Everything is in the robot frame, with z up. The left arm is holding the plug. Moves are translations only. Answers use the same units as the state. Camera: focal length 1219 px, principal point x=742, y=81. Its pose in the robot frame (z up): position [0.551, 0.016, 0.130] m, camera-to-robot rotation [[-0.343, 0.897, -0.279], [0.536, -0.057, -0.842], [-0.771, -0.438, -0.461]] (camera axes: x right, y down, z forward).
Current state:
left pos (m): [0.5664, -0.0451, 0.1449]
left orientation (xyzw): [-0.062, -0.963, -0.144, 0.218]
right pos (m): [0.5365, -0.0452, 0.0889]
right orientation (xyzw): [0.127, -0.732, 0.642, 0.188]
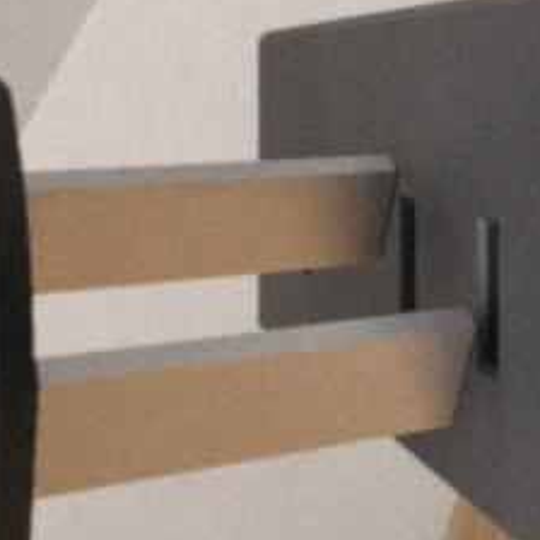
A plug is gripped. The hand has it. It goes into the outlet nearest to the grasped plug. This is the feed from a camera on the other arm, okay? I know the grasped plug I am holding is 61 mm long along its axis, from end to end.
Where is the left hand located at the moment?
[0.5664, -0.0451, 0.1449]
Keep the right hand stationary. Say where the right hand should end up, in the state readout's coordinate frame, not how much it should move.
[0.5365, -0.0452, 0.0889]
